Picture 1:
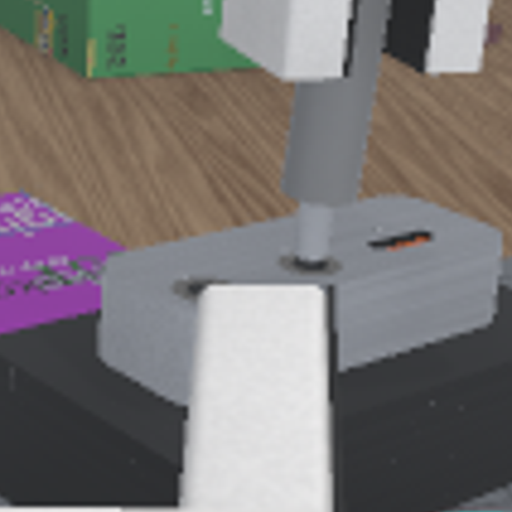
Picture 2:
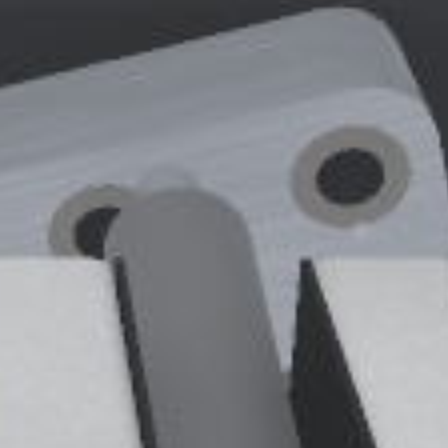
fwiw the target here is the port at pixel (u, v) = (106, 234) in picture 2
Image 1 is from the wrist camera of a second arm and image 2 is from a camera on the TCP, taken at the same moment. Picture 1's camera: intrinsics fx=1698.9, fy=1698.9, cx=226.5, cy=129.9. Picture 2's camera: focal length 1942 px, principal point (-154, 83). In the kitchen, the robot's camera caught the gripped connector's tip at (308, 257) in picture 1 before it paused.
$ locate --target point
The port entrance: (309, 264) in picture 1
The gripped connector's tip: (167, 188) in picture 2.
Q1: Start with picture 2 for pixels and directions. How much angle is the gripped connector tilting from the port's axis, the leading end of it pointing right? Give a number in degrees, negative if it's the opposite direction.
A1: 1
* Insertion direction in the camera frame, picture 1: [-0.07, 0.96, 0.27]
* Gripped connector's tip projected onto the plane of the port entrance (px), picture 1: (306, 283)
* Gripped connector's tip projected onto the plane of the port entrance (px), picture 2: (162, 162)
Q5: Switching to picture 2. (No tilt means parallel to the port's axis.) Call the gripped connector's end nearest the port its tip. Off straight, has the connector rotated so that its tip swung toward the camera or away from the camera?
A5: Away from the camera
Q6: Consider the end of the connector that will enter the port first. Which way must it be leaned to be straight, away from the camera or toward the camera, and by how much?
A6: Toward the camera, 4°
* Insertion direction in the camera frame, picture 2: [0.03, -0.48, 0.88]
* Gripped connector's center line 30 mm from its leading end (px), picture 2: (198, 384)
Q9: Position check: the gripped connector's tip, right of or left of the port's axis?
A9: Right
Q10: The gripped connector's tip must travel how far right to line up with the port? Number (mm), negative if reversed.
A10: -6
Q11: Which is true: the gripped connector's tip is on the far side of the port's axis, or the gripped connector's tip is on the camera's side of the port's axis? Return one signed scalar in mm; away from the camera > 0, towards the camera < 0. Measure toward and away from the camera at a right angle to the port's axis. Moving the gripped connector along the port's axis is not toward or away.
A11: -7
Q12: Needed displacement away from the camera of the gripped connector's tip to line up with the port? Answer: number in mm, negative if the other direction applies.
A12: 7
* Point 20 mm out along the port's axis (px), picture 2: (126, 369)
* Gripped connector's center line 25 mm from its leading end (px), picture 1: (332, 106)
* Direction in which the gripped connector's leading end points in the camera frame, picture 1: [-0.13, 0.94, 0.31]
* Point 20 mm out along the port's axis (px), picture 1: (320, 145)
